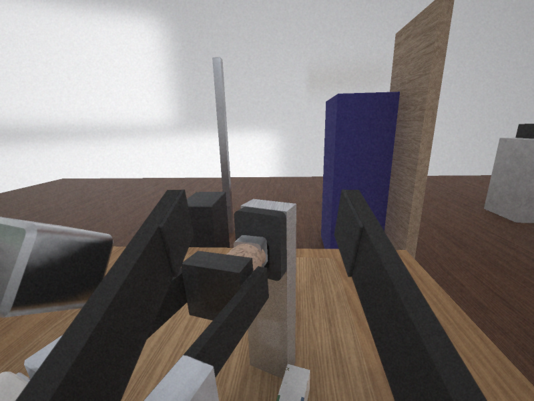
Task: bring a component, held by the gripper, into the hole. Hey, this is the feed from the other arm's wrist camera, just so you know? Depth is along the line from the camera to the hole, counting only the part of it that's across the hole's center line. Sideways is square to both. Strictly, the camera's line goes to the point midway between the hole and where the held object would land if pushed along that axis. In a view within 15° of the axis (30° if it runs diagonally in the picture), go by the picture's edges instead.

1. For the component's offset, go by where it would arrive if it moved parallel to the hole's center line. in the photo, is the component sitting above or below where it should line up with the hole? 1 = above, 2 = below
1

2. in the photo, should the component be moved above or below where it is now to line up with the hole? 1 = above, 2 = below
2

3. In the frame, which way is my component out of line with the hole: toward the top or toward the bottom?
top

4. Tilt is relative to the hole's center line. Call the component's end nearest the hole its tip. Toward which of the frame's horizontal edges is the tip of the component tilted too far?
Toward the top edge

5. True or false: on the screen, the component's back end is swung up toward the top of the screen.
False

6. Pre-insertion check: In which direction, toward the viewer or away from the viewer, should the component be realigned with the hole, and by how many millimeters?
Away from the viewer, 5.2 mm

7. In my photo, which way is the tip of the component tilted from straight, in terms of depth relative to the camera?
Away from the camera

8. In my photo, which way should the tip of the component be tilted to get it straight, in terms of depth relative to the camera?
Toward the camera
